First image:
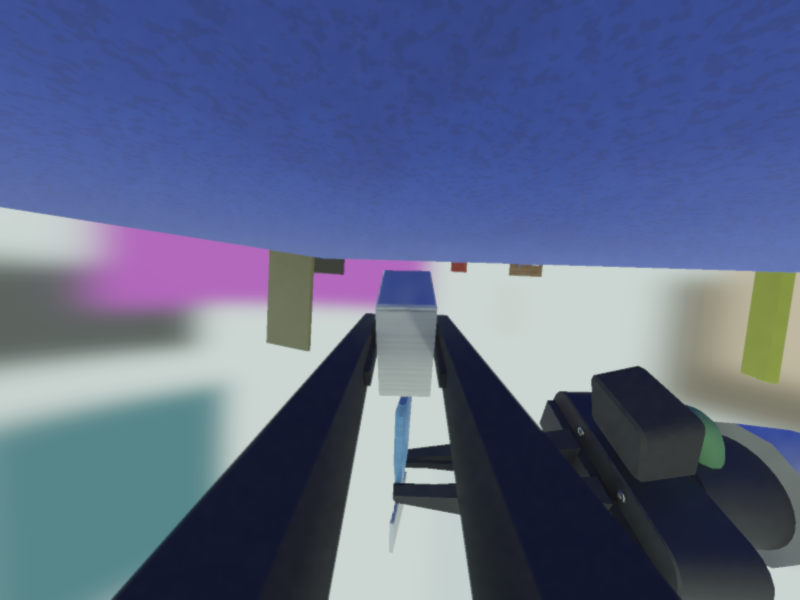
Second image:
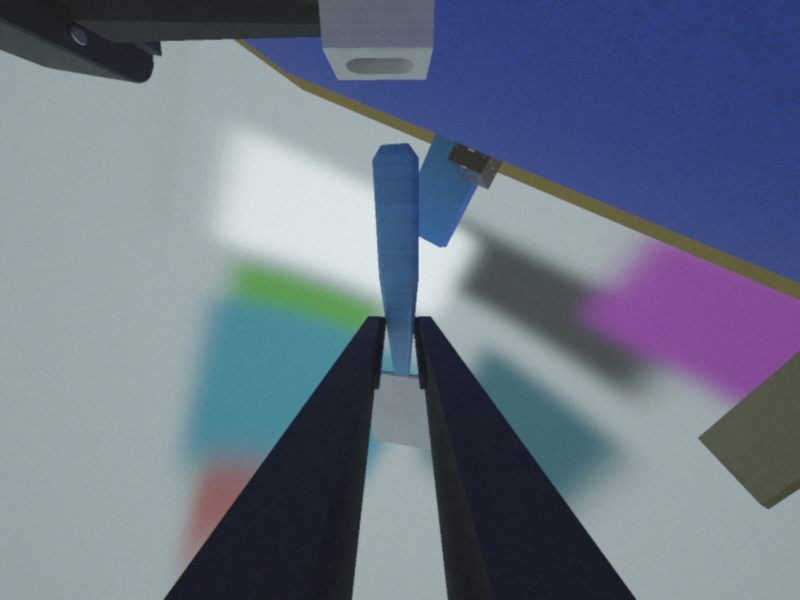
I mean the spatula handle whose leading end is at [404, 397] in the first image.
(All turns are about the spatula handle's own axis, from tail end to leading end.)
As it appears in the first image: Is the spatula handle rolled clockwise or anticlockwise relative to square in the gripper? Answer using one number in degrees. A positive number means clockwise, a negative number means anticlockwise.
14

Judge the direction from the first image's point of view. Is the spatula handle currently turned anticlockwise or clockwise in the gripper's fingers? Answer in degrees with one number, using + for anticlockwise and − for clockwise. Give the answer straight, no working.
-14

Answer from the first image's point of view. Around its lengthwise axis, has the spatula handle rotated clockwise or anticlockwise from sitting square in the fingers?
clockwise

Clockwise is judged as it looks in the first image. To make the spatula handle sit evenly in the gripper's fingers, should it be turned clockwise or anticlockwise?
anticlockwise
